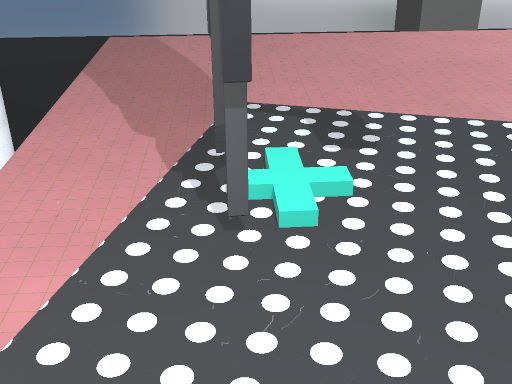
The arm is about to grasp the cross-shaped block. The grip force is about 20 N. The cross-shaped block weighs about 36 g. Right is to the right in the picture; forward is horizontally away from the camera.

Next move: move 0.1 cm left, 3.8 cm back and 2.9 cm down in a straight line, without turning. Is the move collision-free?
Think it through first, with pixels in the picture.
Path of the gripper's tip: [230, 179] to [227, 249]
Height above the table: 1.3 cm to -1.6 cm
After 2.3 cm, a finger hits the table at [246, 250].
Answer: No
